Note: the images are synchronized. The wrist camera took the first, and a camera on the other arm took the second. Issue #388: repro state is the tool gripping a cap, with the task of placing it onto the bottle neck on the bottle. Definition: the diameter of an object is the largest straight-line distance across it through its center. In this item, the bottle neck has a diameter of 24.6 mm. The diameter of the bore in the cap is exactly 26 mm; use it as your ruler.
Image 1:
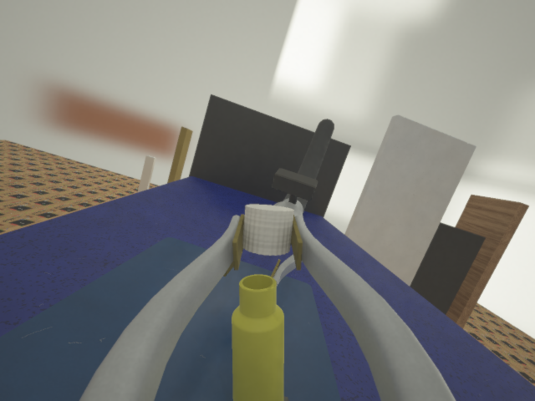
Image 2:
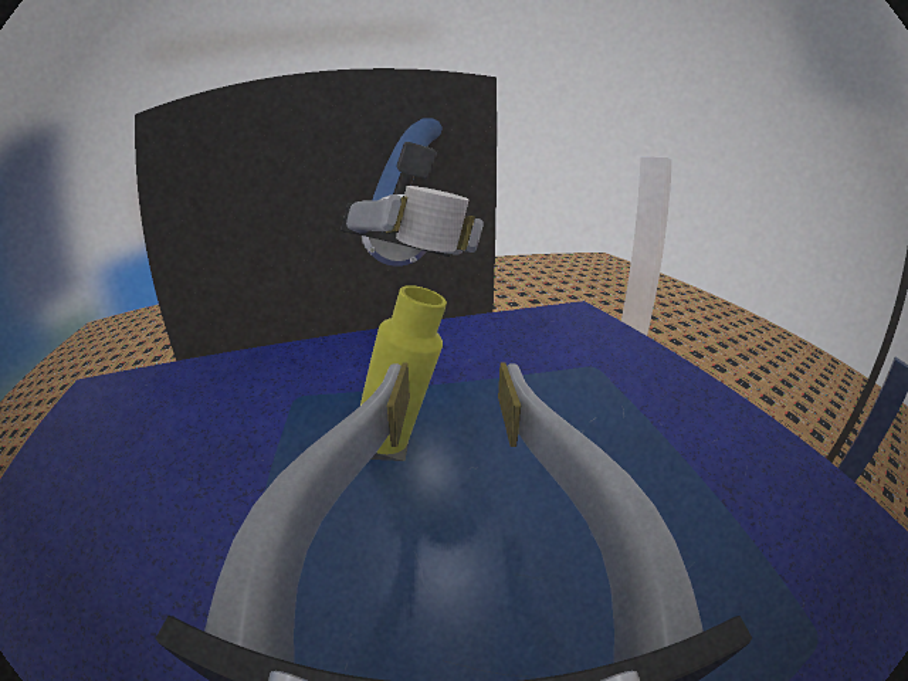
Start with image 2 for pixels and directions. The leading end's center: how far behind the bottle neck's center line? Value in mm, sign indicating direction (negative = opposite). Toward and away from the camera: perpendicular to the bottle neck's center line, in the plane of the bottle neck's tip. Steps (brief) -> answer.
Image 2: leading end at (426, 242), bottle neck at (423, 295)
Image 1: leading end at (266, 247), bottle neck at (257, 281)
Let g be the gap along the axis, d the offset away from image 2's camera, and s the offset to the right in image 2
s ≈ -6.7 mm
In image 2 it looks 25.1 mm out along the axis: 0.94 g + 0.34 d + 0.01 s = 25.1
In image 1 it looks 20.1 mm out along the axis: 0.9 g - 0.41 d + 0.12 s = 20.1
Solving: g = 25.2 mm, d = 4.3 mm
=> 4.3
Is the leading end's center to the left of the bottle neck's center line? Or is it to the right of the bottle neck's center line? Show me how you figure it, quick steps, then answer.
Leading end at (426, 242), bottle neck at (423, 295)
Gap along the axis ≈ 25.2 mm
Pushed straight on, it lands at (411, 288)
Its miss has a component of 13.4 px to the left
Scale that way ≈ 1.98 px/mm
Offset = 13.4 / 1.98 = 6.8 mm
=> left
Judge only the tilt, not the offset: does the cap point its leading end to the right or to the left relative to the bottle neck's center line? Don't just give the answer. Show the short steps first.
Leading end at (426, 242)
20 mm back along its center line: (435, 202)
If it were straight, that would be at (439, 203)
The difference has a component of 3.8 px to the left
At about 2.12 px/mm, that's 3.8 / 2.12 = 1.8 mm
Its back end leans asin(1.8 / 20) = 5° that way, so its leading end points to the right
=> right
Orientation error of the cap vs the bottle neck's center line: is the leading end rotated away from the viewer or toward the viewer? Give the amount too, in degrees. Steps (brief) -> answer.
If it were straight, the cap would be seen about 79° from end-on
It's seen about 78° from end-on
Its back end leans 79 - 78 = 1° toward the viewer, so its leading end points away from the viewer
=> 1 degree away
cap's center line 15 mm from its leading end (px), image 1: (268, 223)
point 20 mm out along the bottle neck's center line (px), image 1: (257, 252)
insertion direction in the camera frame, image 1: [0.00, 1.00, 0.08]
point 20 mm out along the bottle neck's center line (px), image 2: (435, 258)
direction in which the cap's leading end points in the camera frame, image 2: [-0.23, 0.86, 0.46]
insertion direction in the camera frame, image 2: [-0.32, 0.85, 0.42]
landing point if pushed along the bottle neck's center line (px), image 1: (266, 286)
